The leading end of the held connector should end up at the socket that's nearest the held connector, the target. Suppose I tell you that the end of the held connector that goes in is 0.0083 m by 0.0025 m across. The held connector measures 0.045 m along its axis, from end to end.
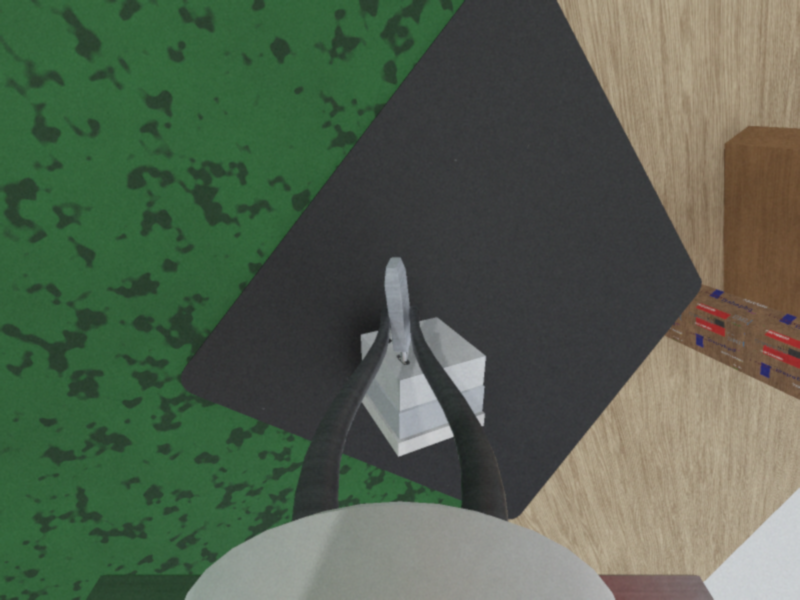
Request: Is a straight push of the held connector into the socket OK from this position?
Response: Not yet. Swing the held connector's tail end 6 degrees right and 3 degrees away from the camera, pivoting on its tip. Twist it 37 degrees counterclockwise, as seen from its tail end. Shift the held connector 1.0 mm left and 5.0 mm away from the camera. Then slide it straight in.
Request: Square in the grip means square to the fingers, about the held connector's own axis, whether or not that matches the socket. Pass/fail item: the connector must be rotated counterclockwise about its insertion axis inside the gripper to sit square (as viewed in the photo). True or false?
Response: True
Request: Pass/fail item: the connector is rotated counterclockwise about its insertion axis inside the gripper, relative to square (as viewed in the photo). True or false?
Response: False
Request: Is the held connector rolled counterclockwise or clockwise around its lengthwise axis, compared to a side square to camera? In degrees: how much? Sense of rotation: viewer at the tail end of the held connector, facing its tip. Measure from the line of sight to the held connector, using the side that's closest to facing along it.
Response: clockwise, 14 degrees
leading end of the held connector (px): (405, 356)
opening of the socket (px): (403, 359)
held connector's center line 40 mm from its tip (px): (394, 273)
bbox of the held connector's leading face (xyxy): [401, 350, 409, 361]
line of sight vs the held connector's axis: 55 degrees
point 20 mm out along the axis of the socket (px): (403, 320)
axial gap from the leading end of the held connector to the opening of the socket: 4.9 mm
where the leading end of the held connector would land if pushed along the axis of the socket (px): (405, 365)
